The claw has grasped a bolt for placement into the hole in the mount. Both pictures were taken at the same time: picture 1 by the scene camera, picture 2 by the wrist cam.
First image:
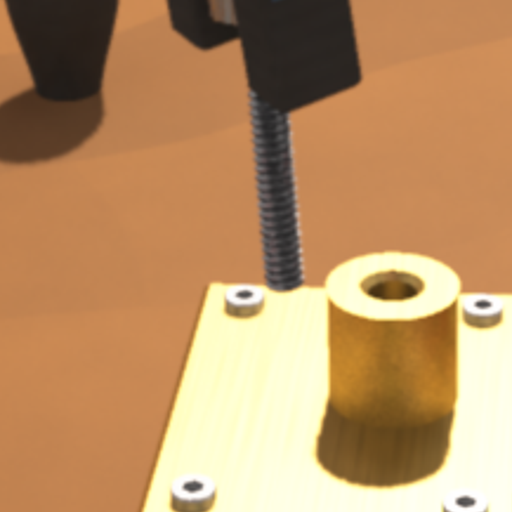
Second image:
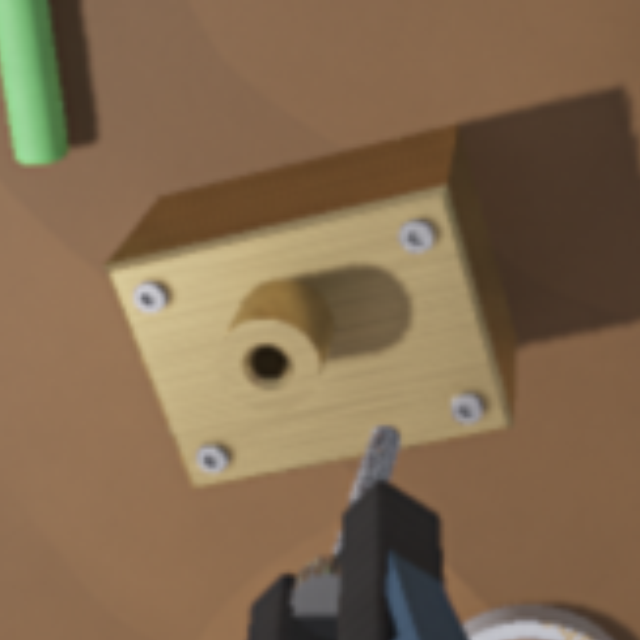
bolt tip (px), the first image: (284, 285)
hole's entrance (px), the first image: (392, 285)
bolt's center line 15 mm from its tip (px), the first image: (272, 143)
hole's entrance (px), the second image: (268, 366)
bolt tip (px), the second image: (386, 436)
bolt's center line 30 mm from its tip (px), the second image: (338, 598)
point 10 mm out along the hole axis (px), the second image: (252, 403)
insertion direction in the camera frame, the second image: [0.11, -0.41, 0.91]
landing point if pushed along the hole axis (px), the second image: (392, 407)
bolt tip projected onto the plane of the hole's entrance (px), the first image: (286, 352)

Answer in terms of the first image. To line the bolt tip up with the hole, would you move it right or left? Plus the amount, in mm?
right, 10.9 mm

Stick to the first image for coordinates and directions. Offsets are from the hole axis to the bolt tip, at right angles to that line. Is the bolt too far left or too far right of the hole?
left

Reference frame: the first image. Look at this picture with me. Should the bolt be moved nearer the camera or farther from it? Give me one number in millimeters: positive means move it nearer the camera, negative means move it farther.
-13.3 mm

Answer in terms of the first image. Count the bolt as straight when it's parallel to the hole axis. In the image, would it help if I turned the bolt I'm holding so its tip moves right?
No

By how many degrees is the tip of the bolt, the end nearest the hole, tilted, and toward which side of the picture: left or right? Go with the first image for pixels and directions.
3° to the right

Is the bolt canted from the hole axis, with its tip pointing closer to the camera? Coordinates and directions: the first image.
yes

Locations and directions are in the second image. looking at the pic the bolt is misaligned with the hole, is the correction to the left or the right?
to the left

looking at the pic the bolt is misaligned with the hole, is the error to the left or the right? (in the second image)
to the right
